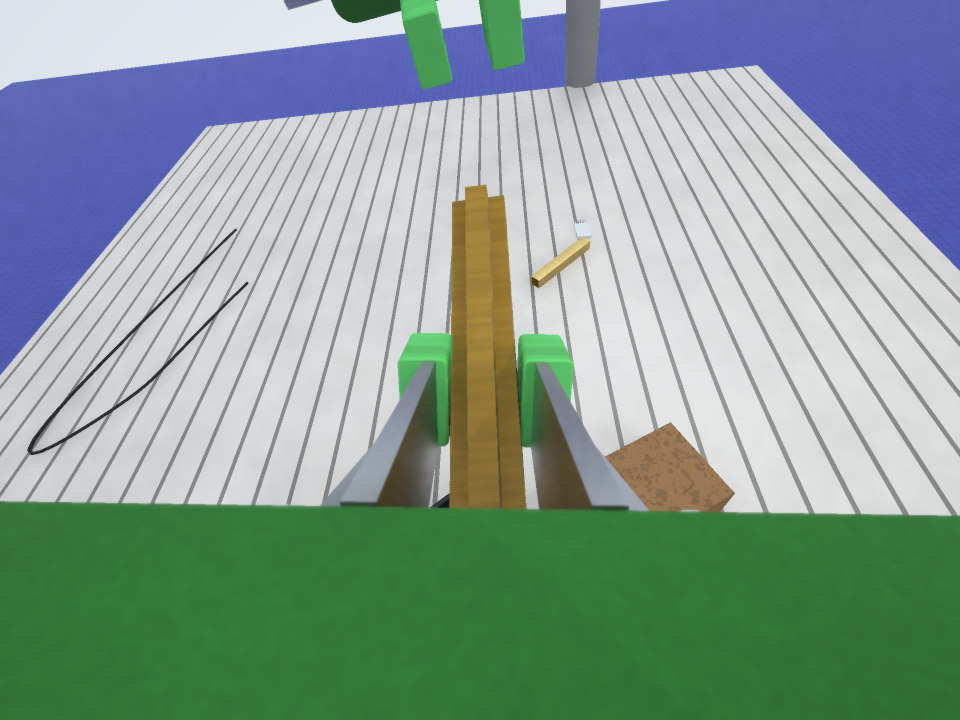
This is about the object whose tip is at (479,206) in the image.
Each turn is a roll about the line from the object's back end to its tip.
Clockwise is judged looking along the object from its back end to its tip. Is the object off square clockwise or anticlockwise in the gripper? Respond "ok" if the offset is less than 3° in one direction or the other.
anticlockwise
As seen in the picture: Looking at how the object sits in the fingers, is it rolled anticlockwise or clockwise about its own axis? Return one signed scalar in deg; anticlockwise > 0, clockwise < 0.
+7.6
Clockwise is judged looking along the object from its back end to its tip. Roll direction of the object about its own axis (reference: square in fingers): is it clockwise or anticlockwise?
anticlockwise
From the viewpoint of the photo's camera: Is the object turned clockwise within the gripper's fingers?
no
